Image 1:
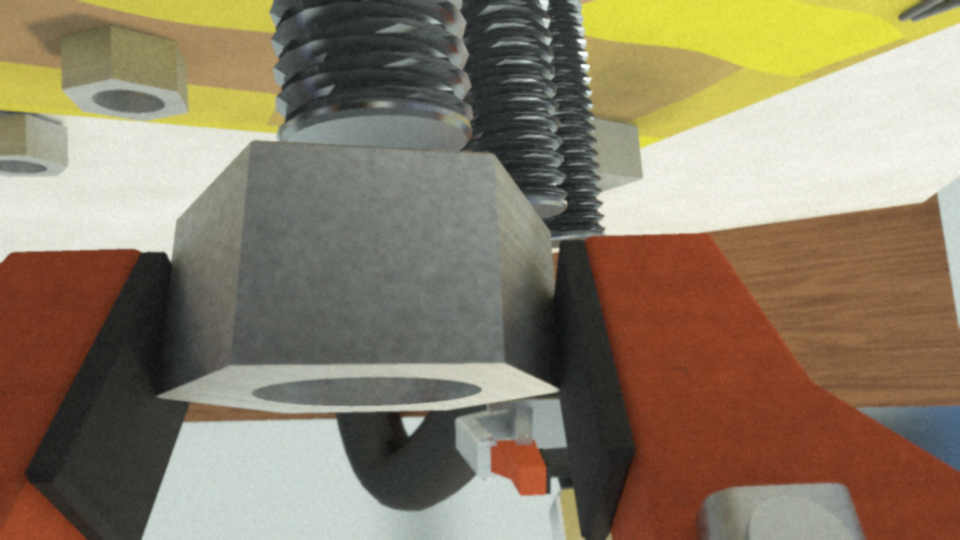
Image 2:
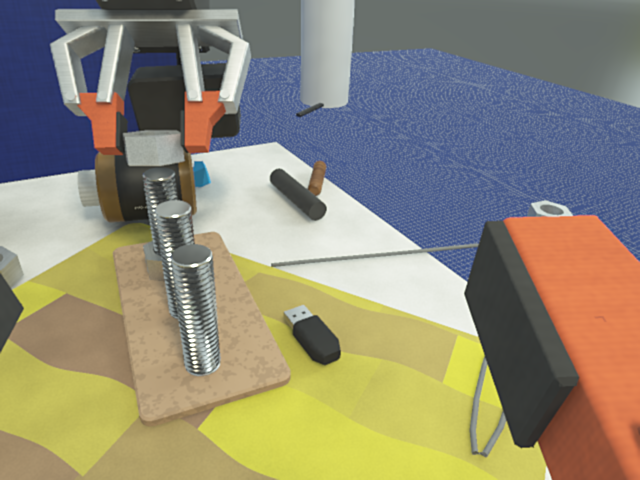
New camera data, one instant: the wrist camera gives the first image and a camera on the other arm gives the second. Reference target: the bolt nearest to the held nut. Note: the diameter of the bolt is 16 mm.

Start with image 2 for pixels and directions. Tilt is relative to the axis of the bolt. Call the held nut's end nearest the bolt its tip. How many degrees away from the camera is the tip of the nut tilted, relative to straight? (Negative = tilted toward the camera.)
-13°
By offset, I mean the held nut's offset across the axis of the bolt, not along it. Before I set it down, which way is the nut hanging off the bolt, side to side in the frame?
Left
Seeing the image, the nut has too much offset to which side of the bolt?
The left
